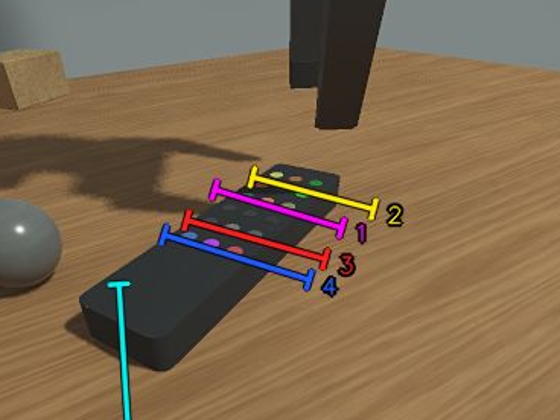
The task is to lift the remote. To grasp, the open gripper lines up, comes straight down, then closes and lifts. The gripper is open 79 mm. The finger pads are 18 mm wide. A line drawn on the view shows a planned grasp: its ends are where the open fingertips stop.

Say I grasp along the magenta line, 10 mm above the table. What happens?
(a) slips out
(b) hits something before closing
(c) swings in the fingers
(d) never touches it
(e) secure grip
e
